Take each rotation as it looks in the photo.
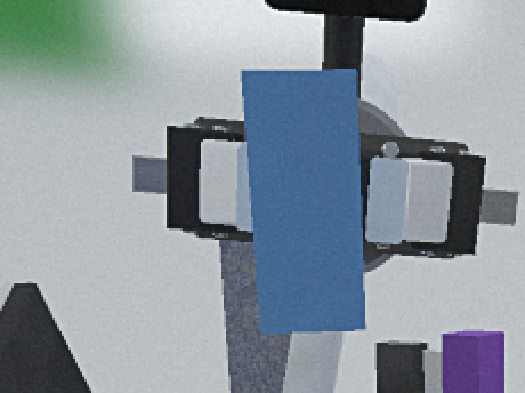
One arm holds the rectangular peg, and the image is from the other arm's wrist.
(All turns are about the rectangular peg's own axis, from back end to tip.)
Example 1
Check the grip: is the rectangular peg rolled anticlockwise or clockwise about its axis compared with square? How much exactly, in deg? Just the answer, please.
anticlockwise, 6°
